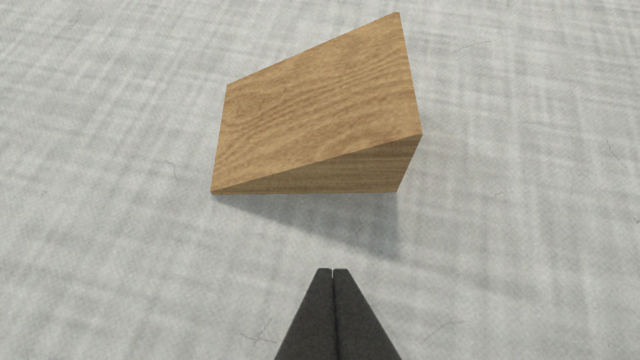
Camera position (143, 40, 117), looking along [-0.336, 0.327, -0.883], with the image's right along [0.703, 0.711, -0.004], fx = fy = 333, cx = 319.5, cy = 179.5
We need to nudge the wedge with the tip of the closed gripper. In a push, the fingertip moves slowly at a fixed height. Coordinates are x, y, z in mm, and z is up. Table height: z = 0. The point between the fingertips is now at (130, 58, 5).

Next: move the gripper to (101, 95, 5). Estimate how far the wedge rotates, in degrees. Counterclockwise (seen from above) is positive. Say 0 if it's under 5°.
7

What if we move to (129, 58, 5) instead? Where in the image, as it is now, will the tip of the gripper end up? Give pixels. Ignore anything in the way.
(329, 278)
